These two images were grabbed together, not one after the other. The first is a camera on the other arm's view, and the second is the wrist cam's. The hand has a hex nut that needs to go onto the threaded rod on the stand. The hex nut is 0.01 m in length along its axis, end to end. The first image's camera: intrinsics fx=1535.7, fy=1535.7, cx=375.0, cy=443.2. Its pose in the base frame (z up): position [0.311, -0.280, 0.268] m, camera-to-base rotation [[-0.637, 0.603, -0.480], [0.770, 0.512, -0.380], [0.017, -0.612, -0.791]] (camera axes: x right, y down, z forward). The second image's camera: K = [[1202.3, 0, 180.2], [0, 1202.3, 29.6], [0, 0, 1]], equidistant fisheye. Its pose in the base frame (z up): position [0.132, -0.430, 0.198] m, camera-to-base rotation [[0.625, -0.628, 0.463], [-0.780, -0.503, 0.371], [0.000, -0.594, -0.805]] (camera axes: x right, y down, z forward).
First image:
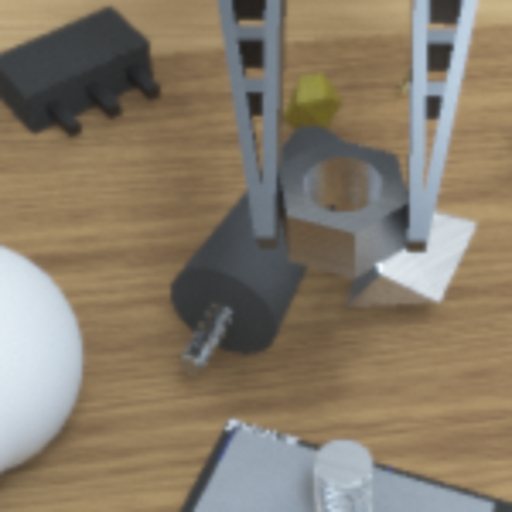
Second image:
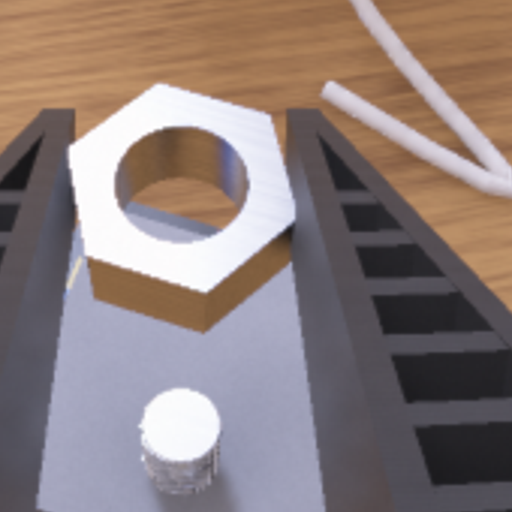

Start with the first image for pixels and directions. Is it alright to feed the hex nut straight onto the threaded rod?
Yes. It's lined up and straight, so slide it straight on.
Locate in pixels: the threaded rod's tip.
(343, 462)
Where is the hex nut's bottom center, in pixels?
(343, 231)
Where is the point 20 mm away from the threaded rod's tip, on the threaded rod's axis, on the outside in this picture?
(343, 396)
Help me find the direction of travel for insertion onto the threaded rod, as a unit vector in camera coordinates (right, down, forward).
[-0.02, 0.61, 0.79]
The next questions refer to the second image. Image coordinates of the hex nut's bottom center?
(181, 233)
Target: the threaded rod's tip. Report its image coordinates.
(181, 424)
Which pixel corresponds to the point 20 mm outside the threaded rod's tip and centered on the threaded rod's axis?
(181, 378)
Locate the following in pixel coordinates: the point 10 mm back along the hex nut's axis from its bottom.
(181, 183)
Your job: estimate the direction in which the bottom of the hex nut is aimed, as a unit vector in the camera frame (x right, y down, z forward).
[0.00, 0.59, 0.80]
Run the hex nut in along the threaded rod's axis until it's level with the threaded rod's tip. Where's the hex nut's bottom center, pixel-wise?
(181, 424)
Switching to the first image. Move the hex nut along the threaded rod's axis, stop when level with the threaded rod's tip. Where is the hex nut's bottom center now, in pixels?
(343, 462)
